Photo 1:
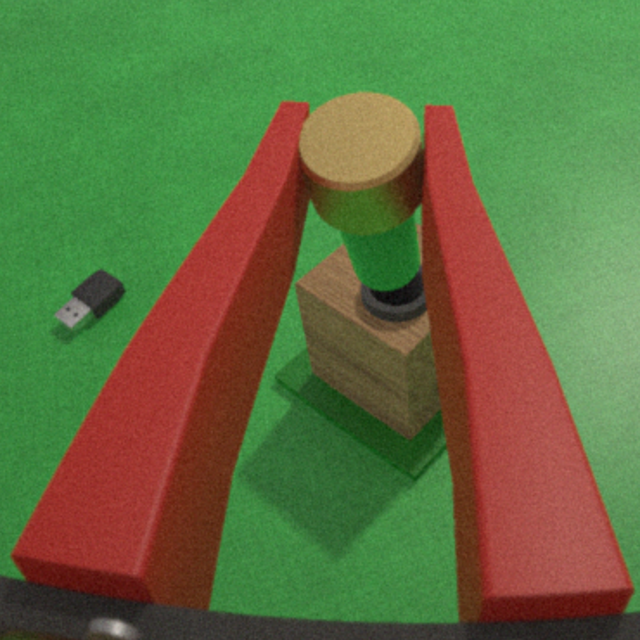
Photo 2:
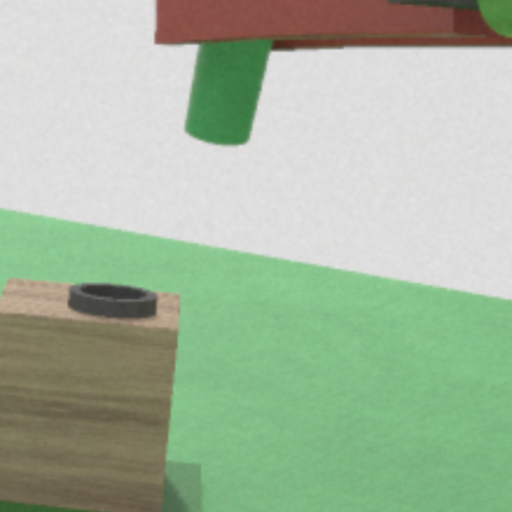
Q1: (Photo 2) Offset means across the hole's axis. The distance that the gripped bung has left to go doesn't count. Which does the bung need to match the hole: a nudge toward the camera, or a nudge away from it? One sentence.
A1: It needs a nudge away from the camera.
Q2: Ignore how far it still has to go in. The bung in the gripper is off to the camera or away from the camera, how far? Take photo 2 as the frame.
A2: To the camera, 26.4 mm.
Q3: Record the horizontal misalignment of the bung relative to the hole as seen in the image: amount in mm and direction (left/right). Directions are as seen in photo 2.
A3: 21.1 mm right
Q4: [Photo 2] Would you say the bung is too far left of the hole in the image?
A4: No
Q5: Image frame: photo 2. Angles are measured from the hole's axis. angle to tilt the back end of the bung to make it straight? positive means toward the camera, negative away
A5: -13.2°
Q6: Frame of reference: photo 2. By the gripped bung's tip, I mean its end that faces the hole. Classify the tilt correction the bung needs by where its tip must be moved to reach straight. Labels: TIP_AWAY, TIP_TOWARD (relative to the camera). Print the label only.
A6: TIP_TOWARD
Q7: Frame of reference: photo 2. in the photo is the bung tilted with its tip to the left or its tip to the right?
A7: left
